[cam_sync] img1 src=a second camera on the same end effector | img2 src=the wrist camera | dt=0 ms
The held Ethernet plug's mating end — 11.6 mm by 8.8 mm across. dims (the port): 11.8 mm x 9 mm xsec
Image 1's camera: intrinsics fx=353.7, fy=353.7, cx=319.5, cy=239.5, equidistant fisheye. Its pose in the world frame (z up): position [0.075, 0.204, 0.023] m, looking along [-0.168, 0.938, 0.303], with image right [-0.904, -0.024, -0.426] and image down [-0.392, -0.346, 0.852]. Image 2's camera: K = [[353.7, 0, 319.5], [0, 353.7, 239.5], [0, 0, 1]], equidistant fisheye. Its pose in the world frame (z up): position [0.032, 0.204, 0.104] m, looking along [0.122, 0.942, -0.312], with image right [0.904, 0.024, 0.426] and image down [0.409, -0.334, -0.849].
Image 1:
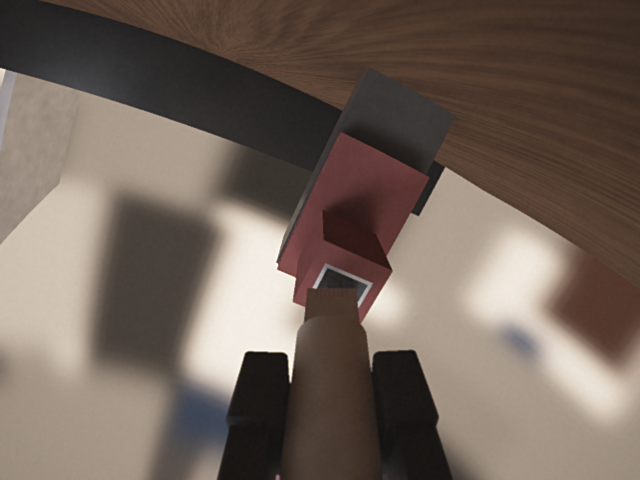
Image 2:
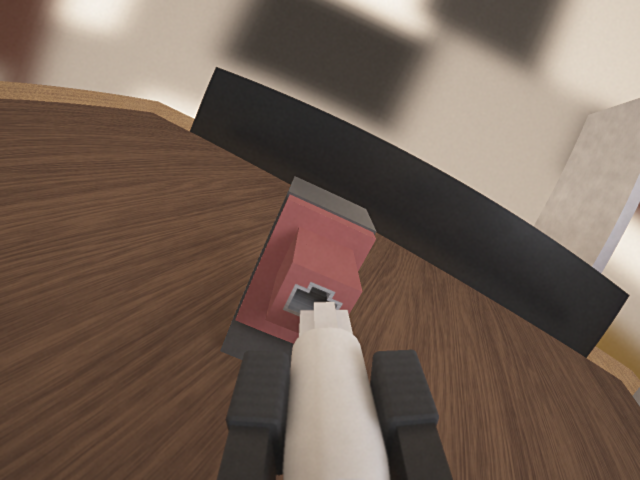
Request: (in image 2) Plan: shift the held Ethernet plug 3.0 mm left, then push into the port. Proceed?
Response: No. Swing the held Ethernet plug's back end 5° away from the camera, pivoting on its tip. Turn it 25° clockwise, as seen from its back end. Then make that move, and guide it straight in.
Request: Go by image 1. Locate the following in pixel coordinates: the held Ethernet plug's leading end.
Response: (331, 299)
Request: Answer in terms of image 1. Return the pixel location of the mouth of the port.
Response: (342, 287)
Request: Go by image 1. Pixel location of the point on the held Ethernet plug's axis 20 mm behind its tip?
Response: (331, 356)
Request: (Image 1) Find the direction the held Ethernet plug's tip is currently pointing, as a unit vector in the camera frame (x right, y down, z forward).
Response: [0.03, -0.42, 0.91]
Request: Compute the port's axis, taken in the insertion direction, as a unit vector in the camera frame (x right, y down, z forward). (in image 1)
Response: [0.00, -0.34, 0.94]
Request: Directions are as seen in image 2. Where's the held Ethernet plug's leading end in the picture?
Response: (323, 321)
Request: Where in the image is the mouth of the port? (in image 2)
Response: (312, 306)
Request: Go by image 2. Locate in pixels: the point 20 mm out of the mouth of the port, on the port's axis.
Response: (310, 352)
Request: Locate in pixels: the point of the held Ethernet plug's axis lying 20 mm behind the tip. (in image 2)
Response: (327, 367)
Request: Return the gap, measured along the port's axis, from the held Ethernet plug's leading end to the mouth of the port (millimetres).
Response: 6.9 mm
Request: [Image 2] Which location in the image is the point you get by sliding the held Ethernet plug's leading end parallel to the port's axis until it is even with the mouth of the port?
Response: (323, 307)
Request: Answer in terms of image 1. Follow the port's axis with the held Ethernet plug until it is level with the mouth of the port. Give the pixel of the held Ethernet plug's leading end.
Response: (330, 286)
